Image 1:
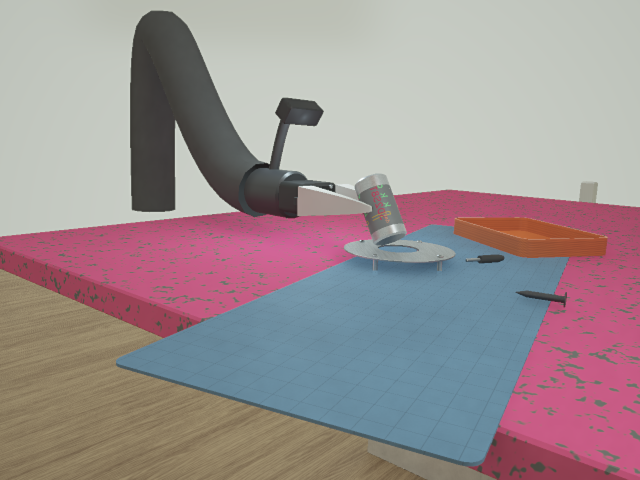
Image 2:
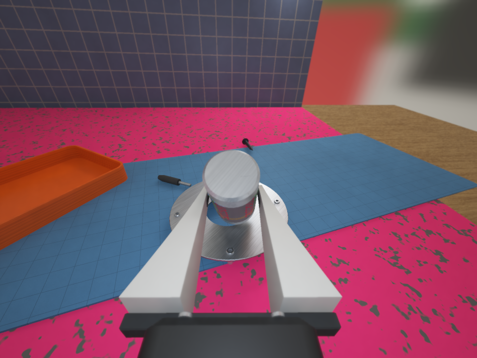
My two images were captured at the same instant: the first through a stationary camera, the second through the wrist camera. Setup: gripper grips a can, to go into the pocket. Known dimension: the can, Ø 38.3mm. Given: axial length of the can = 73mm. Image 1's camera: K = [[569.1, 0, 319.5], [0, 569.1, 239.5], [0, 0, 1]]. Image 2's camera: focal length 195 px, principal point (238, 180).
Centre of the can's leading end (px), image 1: (390, 239)
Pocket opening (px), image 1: (398, 248)
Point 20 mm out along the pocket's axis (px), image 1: (399, 230)
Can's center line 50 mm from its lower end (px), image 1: (376, 198)
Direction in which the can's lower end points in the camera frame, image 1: [0.29, 0.92, -0.25]
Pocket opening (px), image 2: (227, 209)
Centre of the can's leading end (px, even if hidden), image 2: (235, 205)
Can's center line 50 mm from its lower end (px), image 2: (232, 186)
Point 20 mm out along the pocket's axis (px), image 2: (227, 194)
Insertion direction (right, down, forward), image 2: [-0.03, 0.82, 0.57]
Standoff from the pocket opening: 10 mm
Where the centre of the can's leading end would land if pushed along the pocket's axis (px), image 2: (235, 213)
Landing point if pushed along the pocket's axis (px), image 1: (390, 248)
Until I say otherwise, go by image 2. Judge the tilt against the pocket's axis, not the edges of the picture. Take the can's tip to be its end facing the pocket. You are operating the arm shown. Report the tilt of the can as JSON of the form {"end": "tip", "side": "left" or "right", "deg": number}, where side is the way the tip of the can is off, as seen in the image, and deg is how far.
{"end": "tip", "side": "right", "deg": 4}
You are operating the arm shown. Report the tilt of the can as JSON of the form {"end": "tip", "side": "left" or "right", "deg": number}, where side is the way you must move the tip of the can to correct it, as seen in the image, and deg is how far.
{"end": "tip", "side": "left", "deg": 4}
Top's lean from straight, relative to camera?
31° toward the camera.
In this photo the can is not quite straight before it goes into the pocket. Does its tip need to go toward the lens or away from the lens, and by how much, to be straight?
Toward the lens, 31°
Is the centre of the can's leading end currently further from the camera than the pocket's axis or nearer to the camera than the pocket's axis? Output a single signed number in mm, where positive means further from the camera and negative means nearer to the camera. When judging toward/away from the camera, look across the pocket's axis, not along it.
-5
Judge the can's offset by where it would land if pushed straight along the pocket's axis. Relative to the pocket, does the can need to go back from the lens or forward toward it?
Back from the lens, 5 mm.
